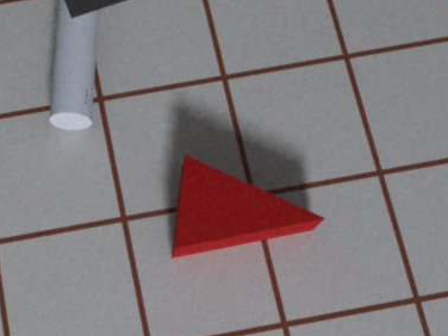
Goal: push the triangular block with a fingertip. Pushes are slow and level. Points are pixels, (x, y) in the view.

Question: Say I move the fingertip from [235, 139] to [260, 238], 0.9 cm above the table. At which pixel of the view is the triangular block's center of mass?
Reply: [224, 213]

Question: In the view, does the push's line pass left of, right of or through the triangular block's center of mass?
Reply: Right of it

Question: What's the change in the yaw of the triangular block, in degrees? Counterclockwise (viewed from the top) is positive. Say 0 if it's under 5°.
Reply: -37
